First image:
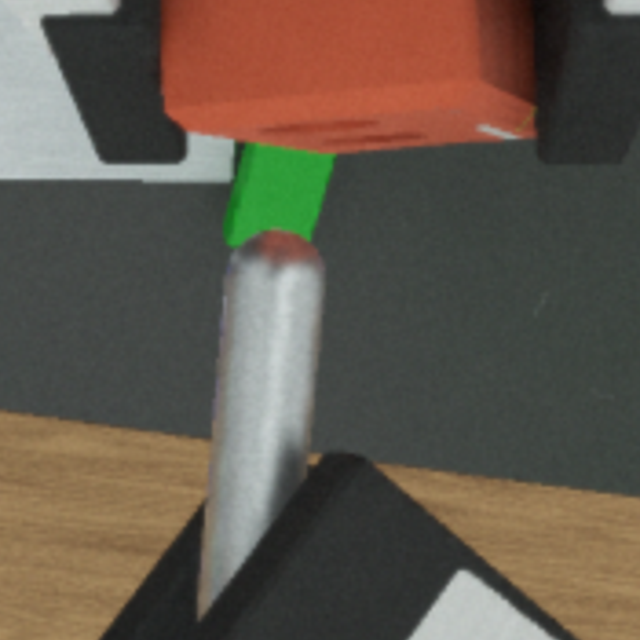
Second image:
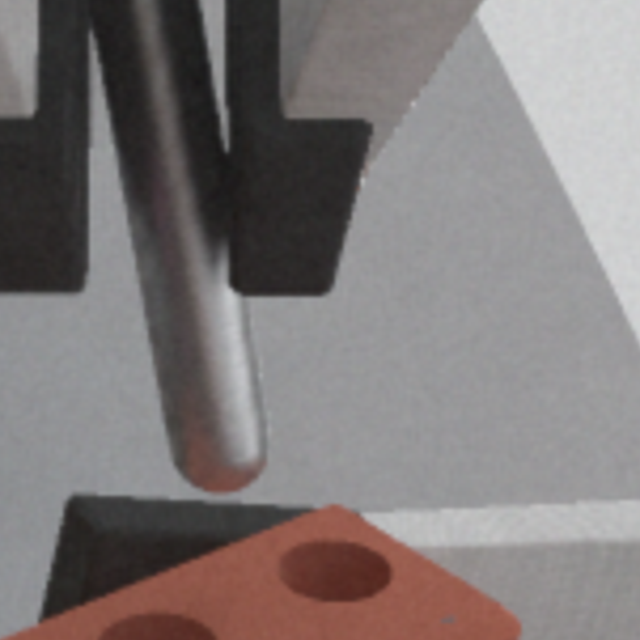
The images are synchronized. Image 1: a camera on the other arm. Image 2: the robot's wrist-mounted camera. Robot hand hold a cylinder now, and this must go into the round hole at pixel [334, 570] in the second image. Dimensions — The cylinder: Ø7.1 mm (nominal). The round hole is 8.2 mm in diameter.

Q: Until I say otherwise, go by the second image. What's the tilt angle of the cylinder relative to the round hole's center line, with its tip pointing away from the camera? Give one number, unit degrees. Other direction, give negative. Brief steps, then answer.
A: If it were straight, the cylinder would be seen about 60° from end-on
It's seen about 66° from end-on
Its rear end leans 66 - 60 = 6° further from the camera, so its tip points nearer to the camera
Answer: -6
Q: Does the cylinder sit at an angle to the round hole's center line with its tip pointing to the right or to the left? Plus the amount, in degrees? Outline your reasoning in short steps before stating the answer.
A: Tip at (228, 488)
30 mm back along its center line: (154, 62)
If it were straight, that would be at (237, 70)
The difference has a component of 85.5 px to the left
At about 15.88 px/mm, that's 85.5 / 15.88 = 5.4 mm
Its rear end leans asin(5.4 / 30) = 10° that way, so its tip points to the right
Answer: right, 10°
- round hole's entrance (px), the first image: (318, 127)
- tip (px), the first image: (280, 230)
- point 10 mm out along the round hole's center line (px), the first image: (329, 277)
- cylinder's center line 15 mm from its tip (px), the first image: (261, 438)
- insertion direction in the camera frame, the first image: [-0.07, -1.00, -0.07]
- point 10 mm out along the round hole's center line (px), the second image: (341, 446)
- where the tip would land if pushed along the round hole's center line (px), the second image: (225, 567)
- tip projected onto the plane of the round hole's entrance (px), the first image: (274, 138)
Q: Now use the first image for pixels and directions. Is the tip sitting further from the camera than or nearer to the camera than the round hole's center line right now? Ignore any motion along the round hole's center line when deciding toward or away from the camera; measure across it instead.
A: further
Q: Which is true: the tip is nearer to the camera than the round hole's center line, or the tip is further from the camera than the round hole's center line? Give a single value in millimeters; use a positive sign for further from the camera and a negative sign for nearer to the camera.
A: 7.0
